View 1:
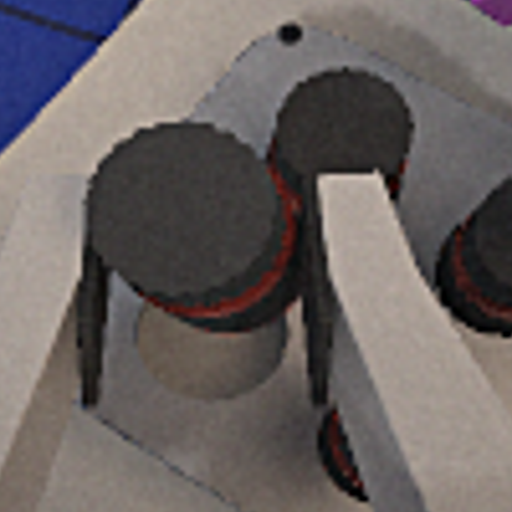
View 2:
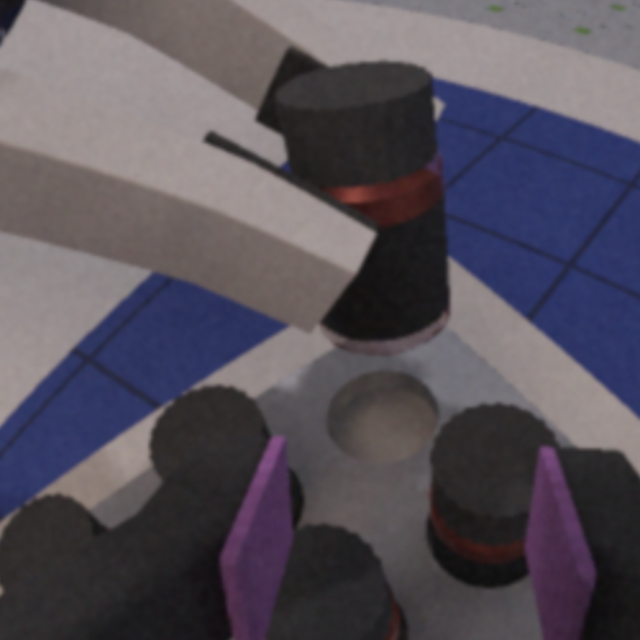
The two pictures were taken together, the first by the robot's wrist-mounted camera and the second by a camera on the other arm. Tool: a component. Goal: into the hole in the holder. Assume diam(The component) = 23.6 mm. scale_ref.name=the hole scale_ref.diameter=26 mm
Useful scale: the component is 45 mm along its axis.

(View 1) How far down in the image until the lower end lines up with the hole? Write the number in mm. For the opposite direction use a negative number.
5.1

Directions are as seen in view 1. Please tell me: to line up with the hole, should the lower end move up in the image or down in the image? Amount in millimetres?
Down, 5.1 mm

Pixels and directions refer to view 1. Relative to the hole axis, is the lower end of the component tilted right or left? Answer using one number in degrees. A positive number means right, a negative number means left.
8

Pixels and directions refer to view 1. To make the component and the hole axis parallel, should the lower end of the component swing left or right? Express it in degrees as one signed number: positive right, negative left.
-8

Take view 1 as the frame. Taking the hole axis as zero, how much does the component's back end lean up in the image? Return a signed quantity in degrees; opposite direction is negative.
-4

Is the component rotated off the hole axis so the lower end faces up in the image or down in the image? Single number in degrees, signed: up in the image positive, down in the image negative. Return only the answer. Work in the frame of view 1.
4
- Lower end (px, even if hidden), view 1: [231, 262]
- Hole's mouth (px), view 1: [211, 332]
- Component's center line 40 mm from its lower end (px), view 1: [185, 214]
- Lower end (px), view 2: [385, 320]
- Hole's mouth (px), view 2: [382, 414]
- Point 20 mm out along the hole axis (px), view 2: [373, 359]
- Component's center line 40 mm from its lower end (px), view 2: [357, 111]
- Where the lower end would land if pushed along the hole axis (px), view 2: [399, 429]
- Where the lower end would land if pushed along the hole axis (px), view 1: [229, 306]

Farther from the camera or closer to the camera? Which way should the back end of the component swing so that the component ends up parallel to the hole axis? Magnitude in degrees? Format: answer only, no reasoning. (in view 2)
Closer, 9°

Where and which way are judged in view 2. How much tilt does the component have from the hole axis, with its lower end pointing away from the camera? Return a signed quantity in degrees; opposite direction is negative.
-9

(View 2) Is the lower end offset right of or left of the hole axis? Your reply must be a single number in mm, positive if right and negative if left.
3.4

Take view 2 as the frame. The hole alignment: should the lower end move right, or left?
Left
